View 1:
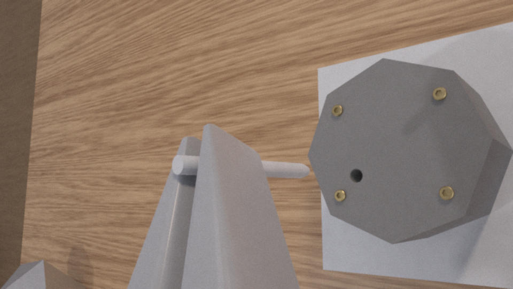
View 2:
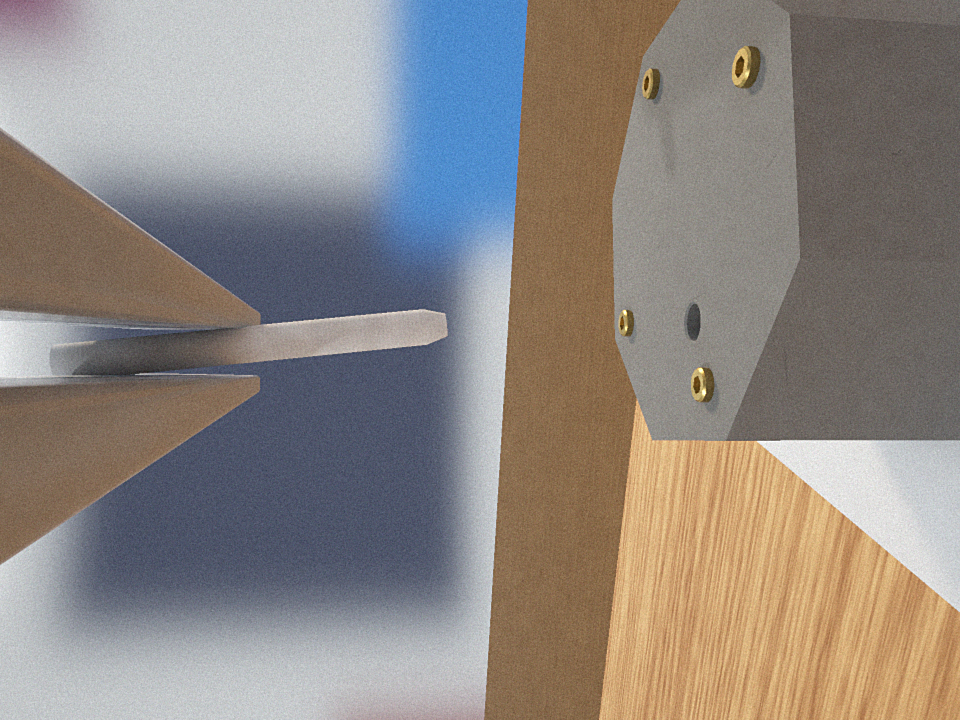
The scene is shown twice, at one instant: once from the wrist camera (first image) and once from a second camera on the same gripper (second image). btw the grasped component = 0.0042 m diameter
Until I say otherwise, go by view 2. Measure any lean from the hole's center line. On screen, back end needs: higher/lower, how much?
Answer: Higher, 7°
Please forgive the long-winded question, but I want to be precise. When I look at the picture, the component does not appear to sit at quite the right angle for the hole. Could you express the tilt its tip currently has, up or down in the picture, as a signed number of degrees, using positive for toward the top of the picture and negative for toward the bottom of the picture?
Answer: +7°
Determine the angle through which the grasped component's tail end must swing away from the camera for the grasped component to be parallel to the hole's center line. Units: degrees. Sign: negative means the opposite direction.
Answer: 0
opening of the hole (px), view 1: [355, 175]
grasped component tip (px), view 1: [306, 171]
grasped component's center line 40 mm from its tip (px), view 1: [193, 165]
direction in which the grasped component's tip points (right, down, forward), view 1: [0.71, 0.07, 0.70]
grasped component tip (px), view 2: [446, 324]
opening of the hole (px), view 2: [692, 322]
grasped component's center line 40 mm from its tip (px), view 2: [96, 359]
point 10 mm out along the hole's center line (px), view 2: [614, 321]
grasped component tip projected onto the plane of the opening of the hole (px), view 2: [692, 329]
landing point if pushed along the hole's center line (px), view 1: [353, 176]
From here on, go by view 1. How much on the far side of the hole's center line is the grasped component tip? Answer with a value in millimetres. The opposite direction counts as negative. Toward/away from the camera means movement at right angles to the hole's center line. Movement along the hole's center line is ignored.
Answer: +0.7
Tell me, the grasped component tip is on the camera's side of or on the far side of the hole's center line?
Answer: far side
